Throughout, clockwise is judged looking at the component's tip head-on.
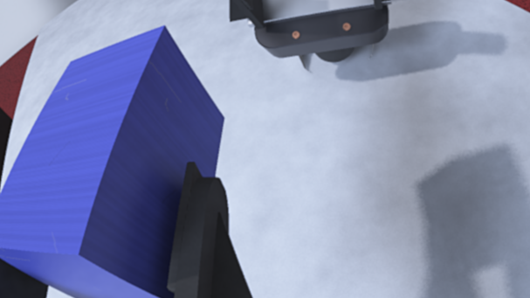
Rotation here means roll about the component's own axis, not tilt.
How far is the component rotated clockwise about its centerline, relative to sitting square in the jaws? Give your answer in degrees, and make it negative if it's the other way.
+15
